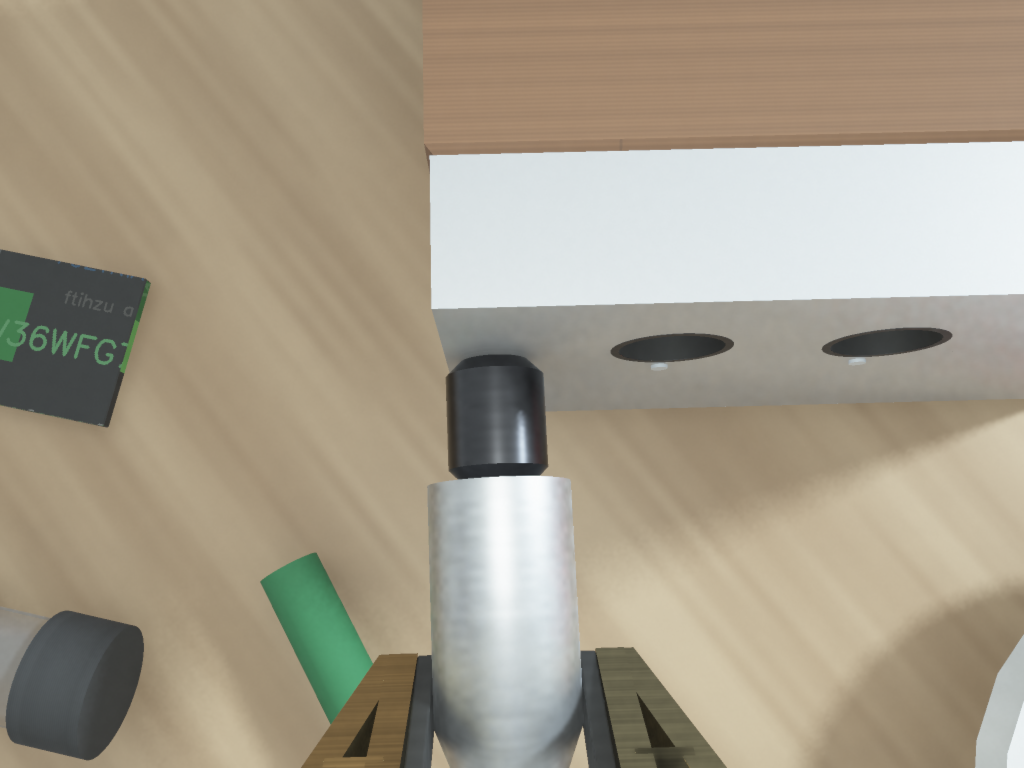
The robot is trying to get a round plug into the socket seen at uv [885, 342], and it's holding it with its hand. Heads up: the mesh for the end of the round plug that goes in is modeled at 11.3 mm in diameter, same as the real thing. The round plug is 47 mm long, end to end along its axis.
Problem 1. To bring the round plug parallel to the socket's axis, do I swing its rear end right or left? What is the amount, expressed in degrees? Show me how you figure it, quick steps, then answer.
Leading end at [494, 362]
30 mm back along its center line: [505, 630]
If it were straight, that would be at [500, 631]
The difference has a component of 4.1 px right
At about 8.99 px/mm, that's 4.1 / 8.99 = 0.5 mm
Its rear end leans asin(0.5 / 30) = 1° that way, so its leading end points left
Final answer: 1 deg left
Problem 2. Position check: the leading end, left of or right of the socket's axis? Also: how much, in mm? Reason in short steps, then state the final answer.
Leading end at [494, 362], socket at [885, 342]
Gap along the axis ≈ 0.2 mm
Pushed straight in, it lands at [493, 360]
Its miss has a component of 391.9 px left
Scale that way ≈ 8.96 px/mm
Offset = 391.9 / 8.96 = 43.7 mm
Final answer: 43.7 mm left
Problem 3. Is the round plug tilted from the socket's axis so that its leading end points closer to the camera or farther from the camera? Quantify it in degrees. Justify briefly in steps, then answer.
If it were straight, the round plug would be seen about 77° from end-on
It's seen about 77° from end-on
Its rear end leans 77 - 77 = 0°
Final answer: 0 deg
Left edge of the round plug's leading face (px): [460, 365]
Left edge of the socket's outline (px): [830, 346]
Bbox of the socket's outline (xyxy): [830, 329, 943, 355]
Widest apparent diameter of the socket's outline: 113 px
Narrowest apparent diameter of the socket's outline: 22 px
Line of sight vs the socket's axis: 78 deg
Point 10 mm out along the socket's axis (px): [895, 431]
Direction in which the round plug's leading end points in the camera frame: [-0.04, -0.98, 0.20]
